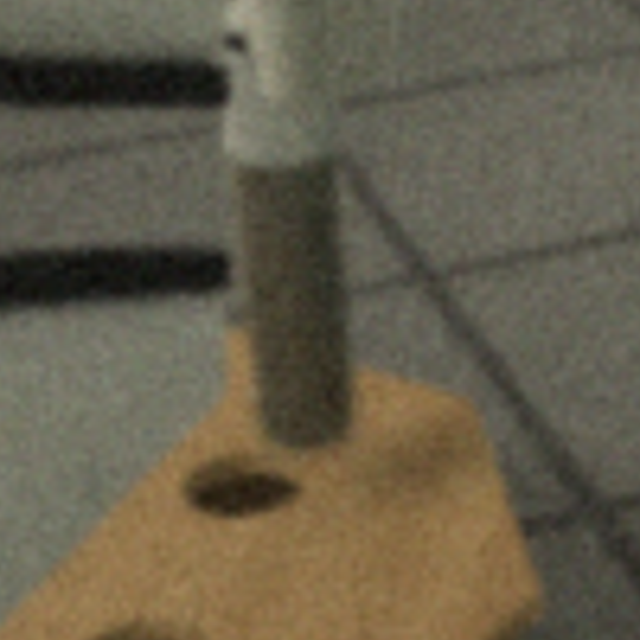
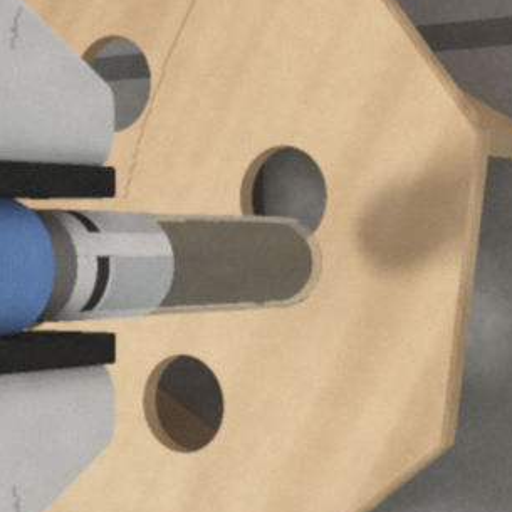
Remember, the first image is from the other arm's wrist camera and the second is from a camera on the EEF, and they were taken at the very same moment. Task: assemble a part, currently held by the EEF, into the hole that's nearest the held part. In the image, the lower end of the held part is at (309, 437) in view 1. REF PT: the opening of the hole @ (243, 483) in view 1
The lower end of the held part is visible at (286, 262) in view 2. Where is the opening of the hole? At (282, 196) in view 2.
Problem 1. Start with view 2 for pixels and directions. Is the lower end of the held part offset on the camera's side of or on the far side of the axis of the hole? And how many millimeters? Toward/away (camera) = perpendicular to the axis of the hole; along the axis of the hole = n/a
4.7 mm to the camera's side
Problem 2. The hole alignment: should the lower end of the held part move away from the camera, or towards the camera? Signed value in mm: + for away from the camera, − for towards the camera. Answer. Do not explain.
+4.7
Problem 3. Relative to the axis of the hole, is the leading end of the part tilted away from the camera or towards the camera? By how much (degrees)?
1° away
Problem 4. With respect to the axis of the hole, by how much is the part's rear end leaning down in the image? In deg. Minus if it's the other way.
0
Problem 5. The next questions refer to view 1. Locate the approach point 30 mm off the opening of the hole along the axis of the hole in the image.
(201, 144)
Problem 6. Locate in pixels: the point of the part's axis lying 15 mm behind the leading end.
(294, 264)
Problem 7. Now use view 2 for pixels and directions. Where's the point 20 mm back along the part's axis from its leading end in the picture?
(164, 264)
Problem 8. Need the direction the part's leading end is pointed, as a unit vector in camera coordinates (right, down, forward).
[0.49, -0.01, 0.87]
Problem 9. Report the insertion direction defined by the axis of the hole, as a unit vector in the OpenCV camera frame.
[0.51, -0.02, 0.86]
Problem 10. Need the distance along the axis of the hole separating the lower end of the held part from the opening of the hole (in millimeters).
6.7
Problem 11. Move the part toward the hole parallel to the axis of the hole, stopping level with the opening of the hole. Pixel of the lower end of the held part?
(323, 261)
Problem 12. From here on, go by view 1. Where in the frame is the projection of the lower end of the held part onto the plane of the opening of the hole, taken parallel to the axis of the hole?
(316, 510)
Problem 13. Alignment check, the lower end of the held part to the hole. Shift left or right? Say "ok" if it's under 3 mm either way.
Left
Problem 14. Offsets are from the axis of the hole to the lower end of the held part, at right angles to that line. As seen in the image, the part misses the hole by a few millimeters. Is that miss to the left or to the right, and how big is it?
To the right, 5.6 mm
